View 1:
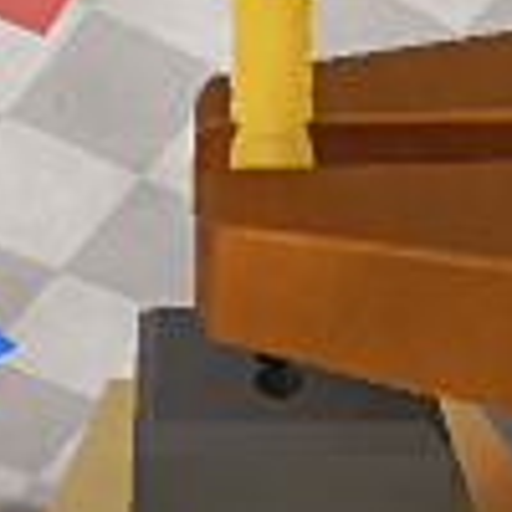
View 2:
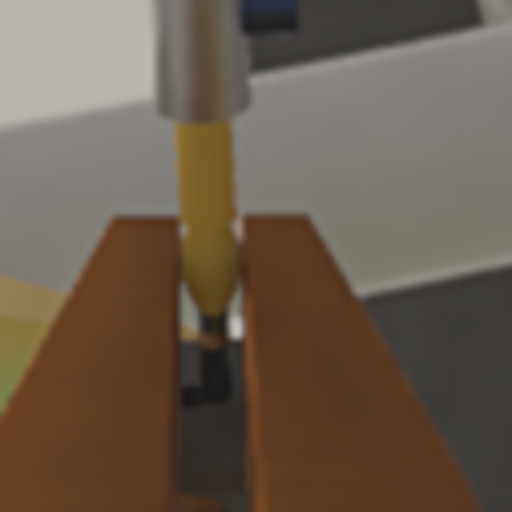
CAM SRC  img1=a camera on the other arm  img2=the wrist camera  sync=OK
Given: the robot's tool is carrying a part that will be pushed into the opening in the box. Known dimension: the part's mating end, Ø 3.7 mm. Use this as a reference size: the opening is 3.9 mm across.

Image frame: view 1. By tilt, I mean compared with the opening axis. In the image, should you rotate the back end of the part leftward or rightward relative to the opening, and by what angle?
Rightward, 2°
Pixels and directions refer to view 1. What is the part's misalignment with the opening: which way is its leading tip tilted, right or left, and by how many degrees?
Right, 2 degrees
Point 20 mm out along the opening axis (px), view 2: (184, 247)
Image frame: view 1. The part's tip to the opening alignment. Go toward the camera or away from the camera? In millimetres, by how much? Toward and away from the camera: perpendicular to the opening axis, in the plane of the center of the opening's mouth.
Toward, 3.0 mm
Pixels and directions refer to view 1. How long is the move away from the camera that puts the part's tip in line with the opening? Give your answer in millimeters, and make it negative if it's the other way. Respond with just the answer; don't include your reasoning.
-3.0
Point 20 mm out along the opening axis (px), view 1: (286, 164)
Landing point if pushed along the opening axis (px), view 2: (217, 395)
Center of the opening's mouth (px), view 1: (278, 380)
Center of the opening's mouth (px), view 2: (190, 396)
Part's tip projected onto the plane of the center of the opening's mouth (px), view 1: (274, 354)
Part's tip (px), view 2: (217, 393)
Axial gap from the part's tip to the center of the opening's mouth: 0.2 mm
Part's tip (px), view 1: (274, 352)
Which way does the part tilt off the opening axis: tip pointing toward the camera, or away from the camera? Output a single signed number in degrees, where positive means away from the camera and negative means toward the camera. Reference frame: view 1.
1
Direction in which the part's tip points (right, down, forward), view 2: [0.04, 0.91, 0.41]
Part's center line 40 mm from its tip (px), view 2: (200, 68)
